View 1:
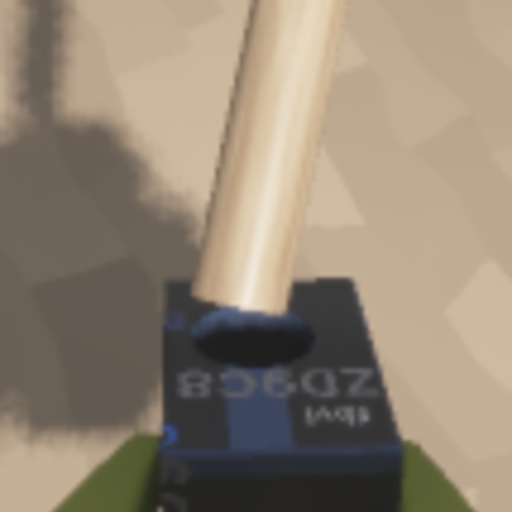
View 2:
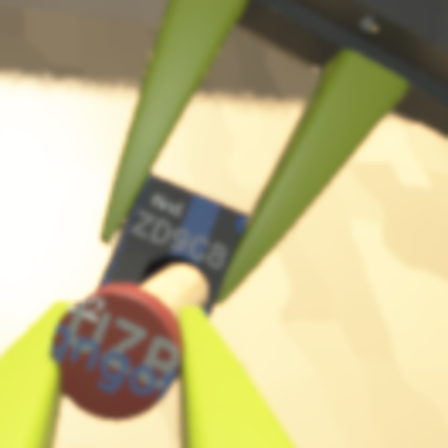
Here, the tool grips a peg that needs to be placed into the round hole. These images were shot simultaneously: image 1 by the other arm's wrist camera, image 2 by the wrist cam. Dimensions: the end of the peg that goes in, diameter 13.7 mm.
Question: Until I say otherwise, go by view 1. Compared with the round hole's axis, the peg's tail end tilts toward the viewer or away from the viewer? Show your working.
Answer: If it were straight, the peg would be seen about 62° from end-on
It's seen about 86° from end-on
Its tail end leans 86 - 62 = 24° away from the viewer, so its leading end points toward the viewer
So: Away
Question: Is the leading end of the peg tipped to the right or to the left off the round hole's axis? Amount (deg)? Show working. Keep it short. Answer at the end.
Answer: Leading end at [237, 303]
30 mm back along its center line: [280, 96]
If it were straight, that would be at [243, 102]
The difference has a component of 38.0 px to the right
At about 7.3 px/mm, that's 38.0 / 7.3 = 5.2 mm
Its tail end leans asin(5.2 / 30) = 10° that way, so its leading end points to the left
So: 10° left
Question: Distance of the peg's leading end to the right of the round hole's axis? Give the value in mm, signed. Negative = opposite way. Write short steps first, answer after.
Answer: Leading end at [237, 303], round hole at [252, 335]
Gap along the axis ≈ 4.2 mm
Pushed straight in, it lands at [237, 329]
Its miss has a component of 16.0 px to the left
Scale that way ≈ 7.04 px/mm
Offset = 16.0 / 7.04 = 2.3 mm
So: -2.3
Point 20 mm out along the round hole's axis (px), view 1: [257, 206]
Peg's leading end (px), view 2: [181, 292]
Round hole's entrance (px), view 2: [172, 286]
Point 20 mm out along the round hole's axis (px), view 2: [188, 271]
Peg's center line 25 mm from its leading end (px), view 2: [165, 306]
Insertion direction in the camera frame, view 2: [-0.16, 0.34, 0.93]
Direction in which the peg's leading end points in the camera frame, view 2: [0.19, 0.04, 0.98]
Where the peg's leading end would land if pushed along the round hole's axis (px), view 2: [177, 295]
